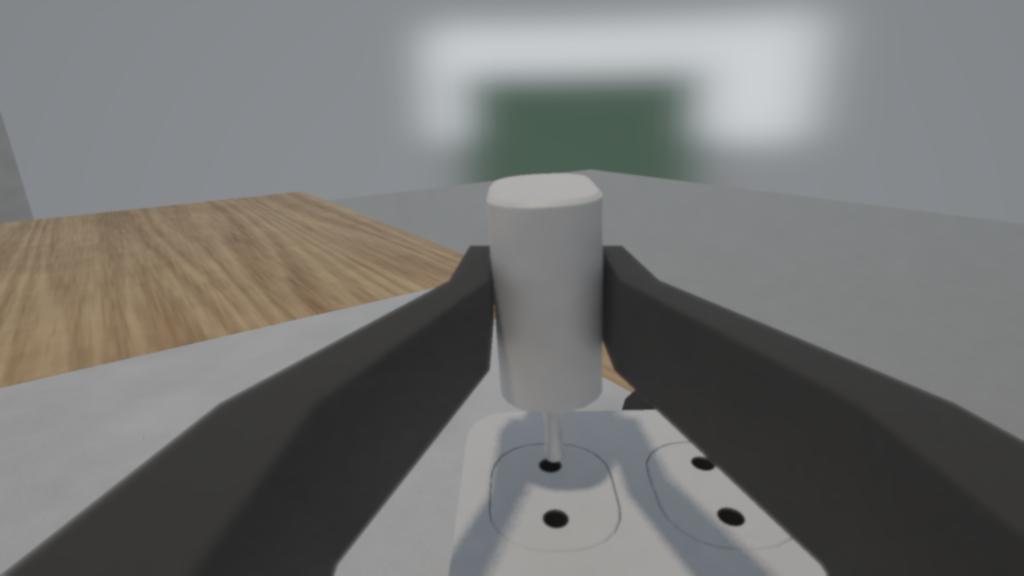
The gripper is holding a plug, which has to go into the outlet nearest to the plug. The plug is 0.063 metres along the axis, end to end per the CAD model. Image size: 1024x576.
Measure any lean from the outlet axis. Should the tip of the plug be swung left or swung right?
It should be swung left.
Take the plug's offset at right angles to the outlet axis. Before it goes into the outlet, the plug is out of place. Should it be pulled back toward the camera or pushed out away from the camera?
Pulled back
